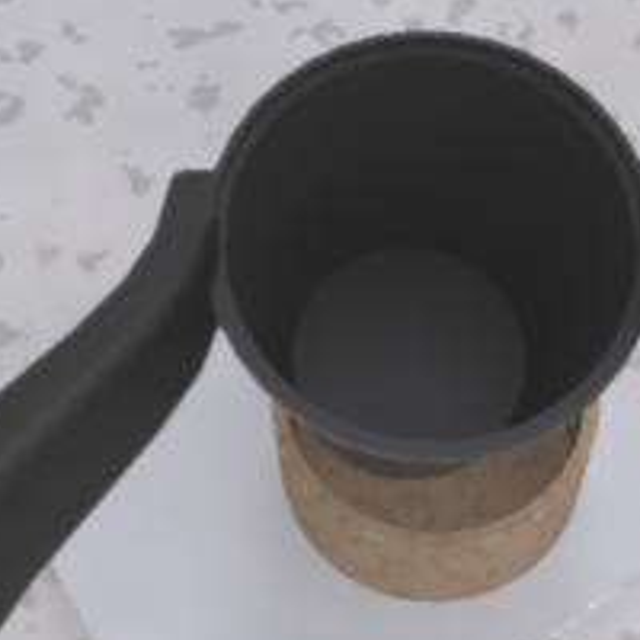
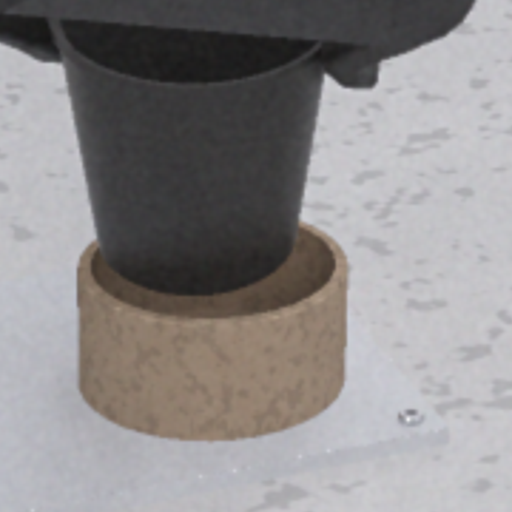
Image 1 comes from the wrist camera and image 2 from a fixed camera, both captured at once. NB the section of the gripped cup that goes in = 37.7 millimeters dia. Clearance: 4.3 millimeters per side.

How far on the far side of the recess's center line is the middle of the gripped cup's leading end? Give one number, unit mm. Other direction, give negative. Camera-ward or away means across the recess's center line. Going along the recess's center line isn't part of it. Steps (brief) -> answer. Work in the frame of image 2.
Image 2: leading end at (197, 233), recess at (213, 263)
Image 1: leading end at (409, 358), recess at (434, 389)
Let g be the gap along the axis, d the offset away from image 2's camera, and s the offset to the right in image 2
s ≈ -3.1 mm
In image 2 it looks 5.5 mm out along the axis: 0.9 g + 0.44 d = 5.5
In image 1 it looks 4.5 mm out along the axis: 0.45 g + 0.85 d + 0.28 s = 4.5
Solving: g = 4.1 mm, d = 4.2 mm
Final answer: 4.2
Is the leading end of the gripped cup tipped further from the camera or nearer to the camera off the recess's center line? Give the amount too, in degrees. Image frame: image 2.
further, 12°
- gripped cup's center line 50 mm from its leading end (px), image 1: (430, 241)
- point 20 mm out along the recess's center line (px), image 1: (438, 325)
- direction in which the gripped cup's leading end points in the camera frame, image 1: [-0.03, 0.37, 0.93]
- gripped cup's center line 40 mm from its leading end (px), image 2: (196, 61)
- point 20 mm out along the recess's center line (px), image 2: (214, 167)
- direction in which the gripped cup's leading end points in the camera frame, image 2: [-0.08, 0.85, 0.52]
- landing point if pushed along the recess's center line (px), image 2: (197, 253)
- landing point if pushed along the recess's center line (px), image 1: (408, 370)
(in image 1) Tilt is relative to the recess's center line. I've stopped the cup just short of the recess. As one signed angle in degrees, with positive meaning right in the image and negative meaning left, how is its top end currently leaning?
3°
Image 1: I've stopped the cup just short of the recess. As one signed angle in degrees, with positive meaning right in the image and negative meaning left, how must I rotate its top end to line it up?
-3°
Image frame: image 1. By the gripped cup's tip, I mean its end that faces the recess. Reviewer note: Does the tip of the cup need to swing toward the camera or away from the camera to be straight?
The tip needs to swing 12° toward the camera.
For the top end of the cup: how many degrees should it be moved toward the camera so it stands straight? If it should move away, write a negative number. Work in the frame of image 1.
-12°
